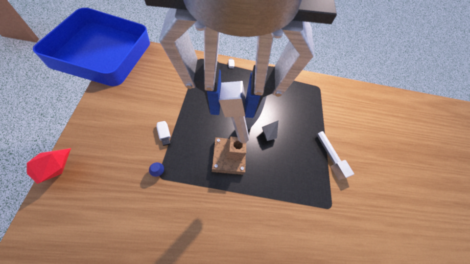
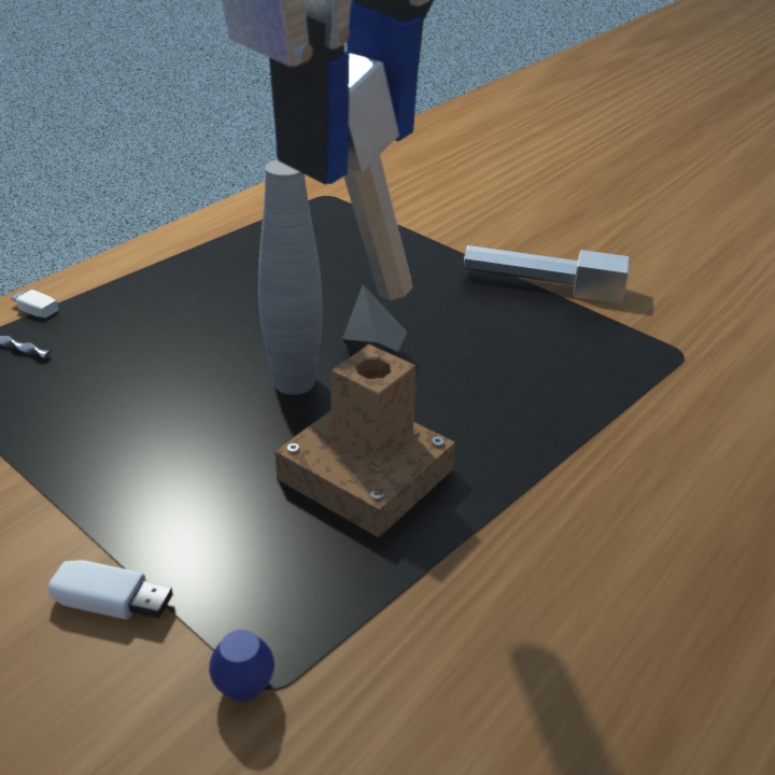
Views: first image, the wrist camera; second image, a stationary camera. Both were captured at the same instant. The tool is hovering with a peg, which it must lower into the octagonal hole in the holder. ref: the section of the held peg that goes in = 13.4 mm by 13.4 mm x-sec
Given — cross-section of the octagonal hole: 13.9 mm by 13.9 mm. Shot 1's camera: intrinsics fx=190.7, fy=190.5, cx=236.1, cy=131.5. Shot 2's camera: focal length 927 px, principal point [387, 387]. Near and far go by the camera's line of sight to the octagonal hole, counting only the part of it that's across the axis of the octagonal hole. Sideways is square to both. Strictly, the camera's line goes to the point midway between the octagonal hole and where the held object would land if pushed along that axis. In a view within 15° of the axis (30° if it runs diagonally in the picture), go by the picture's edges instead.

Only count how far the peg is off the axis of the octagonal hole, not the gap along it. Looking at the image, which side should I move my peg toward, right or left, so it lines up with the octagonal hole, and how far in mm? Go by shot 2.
Left, 7.6 mm

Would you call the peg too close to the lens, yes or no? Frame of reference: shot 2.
Yes

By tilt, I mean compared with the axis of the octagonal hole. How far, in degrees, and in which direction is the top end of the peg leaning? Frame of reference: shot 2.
12° to the left

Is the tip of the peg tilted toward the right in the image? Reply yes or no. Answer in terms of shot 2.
yes

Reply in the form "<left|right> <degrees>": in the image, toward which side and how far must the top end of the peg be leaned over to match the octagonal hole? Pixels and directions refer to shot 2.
right 12

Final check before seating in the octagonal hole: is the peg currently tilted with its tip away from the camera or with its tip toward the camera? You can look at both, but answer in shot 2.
It is tilted with its tip 15° away from the camera.

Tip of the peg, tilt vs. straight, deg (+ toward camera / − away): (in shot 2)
-15°

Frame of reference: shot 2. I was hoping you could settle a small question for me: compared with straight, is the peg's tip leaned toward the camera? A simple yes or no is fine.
No
